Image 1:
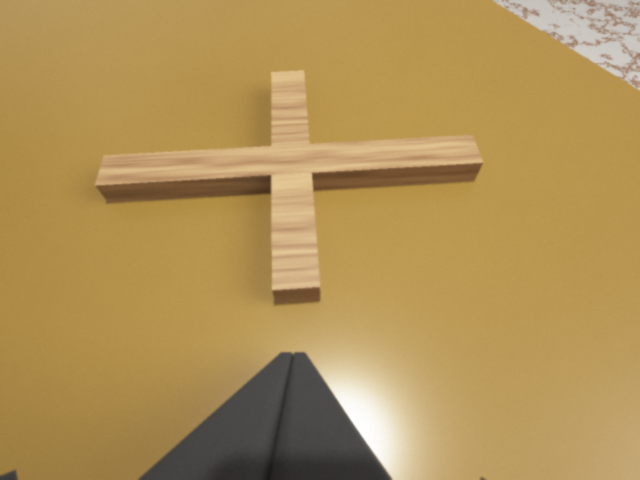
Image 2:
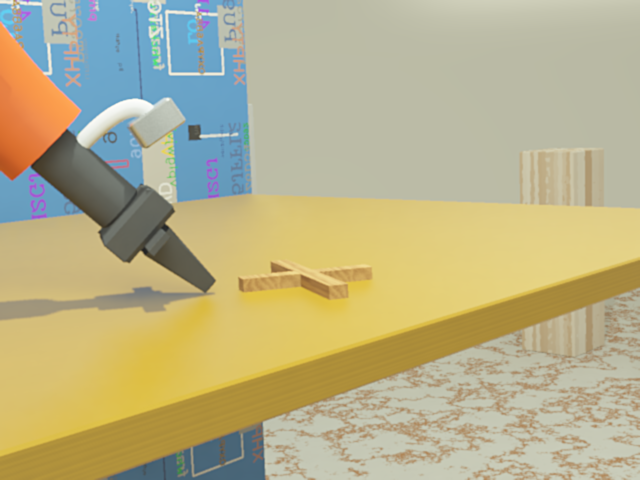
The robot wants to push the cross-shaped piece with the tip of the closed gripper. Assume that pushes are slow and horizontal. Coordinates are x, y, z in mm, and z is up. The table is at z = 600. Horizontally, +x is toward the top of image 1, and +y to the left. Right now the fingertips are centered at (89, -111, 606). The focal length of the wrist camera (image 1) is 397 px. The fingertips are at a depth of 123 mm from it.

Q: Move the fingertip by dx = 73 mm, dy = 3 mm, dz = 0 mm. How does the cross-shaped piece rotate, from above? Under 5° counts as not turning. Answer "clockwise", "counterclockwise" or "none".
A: none

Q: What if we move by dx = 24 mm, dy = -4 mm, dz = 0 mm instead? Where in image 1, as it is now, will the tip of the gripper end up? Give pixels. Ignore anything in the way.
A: (308, 298)

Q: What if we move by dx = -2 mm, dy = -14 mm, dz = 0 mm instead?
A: (339, 378)
